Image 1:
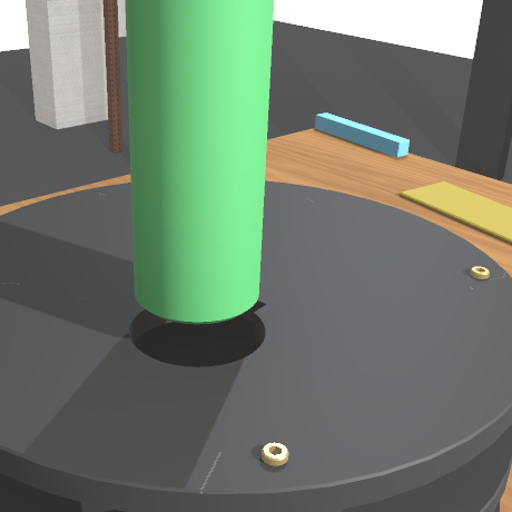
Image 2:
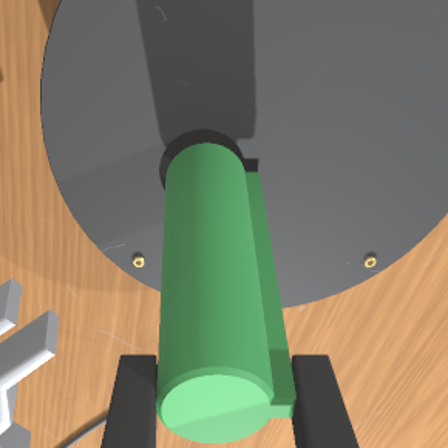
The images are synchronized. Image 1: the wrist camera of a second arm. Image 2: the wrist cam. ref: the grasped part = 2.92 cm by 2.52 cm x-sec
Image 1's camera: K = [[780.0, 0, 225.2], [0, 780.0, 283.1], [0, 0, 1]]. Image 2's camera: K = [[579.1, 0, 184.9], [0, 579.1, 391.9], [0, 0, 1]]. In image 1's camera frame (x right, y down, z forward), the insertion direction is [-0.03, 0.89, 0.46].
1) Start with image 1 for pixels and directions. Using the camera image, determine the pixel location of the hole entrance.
(197, 329)
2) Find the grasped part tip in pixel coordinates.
(196, 295)
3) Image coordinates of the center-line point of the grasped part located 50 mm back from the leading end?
(199, 41)
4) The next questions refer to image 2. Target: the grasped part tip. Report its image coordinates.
(205, 180)
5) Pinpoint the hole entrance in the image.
(202, 171)
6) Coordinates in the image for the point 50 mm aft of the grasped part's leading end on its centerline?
(209, 280)
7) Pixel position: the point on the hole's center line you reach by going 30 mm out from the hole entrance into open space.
(204, 224)
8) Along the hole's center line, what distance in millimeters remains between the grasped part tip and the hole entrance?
7 mm
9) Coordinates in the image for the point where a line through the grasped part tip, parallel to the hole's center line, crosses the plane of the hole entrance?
(205, 168)
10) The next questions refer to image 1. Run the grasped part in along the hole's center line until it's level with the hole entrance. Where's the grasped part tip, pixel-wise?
(196, 325)
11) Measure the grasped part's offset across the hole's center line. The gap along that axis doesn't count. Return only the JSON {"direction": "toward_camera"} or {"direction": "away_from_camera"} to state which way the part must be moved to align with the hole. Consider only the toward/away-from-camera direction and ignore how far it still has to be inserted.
{"direction": "toward_camera"}
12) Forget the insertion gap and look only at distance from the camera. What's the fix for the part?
Move it toward the camera.
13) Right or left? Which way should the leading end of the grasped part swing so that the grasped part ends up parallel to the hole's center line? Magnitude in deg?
0°
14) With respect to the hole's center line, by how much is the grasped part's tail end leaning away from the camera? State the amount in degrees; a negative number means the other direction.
0
